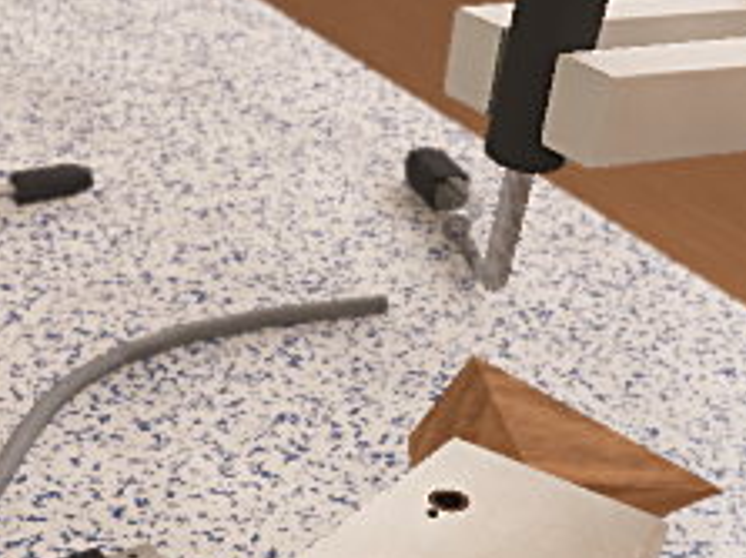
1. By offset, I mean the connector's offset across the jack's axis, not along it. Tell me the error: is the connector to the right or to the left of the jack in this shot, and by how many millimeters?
To the right, 1 millimeter

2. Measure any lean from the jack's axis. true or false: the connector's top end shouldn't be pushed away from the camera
false

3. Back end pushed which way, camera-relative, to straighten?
Away from the camera.

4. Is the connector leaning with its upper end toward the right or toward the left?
Its upper end is leaning toward the right.

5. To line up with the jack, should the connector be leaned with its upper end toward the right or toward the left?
Its upper end should be leaned toward the left.

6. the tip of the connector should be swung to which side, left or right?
right
